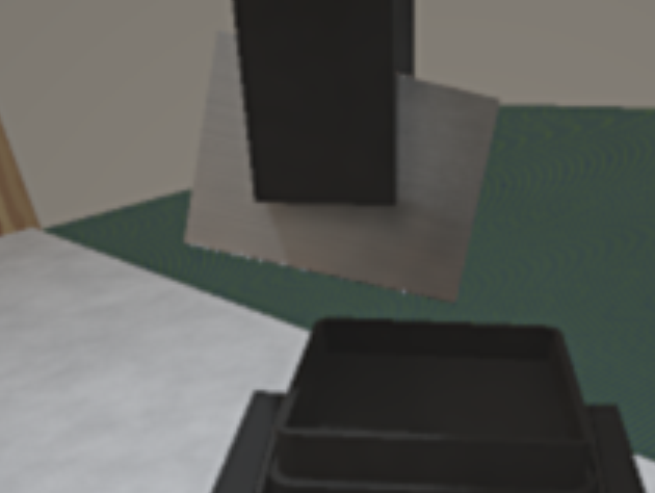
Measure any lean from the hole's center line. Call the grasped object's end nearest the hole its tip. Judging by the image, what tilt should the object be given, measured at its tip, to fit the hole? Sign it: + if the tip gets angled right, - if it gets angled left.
11.5°
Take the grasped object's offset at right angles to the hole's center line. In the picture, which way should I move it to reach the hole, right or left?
right
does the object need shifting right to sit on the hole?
yes
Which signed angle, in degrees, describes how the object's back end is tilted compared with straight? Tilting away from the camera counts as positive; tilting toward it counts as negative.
+18.8°
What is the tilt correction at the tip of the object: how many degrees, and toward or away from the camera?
18.8° away from the camera
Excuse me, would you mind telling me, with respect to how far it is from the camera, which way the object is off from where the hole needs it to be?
Too far from the camera
